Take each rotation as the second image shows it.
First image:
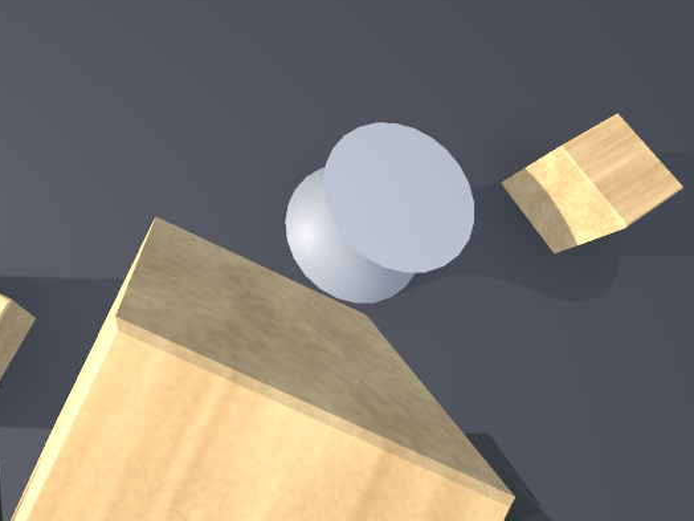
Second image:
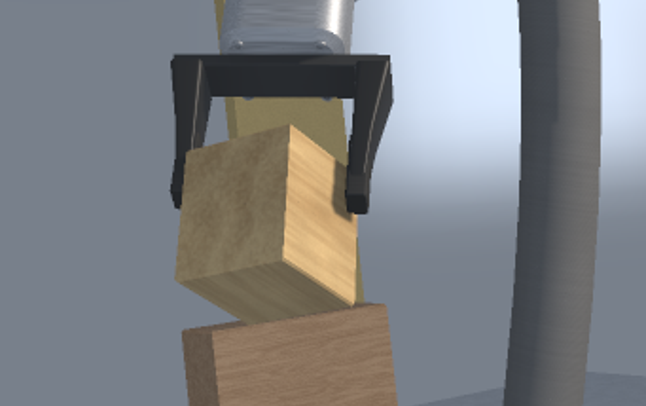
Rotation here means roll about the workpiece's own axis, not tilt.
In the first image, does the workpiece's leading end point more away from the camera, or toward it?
away
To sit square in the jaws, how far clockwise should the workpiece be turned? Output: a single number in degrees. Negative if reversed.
+27
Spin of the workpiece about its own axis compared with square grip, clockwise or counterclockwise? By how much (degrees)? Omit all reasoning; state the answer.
27° counterclockwise
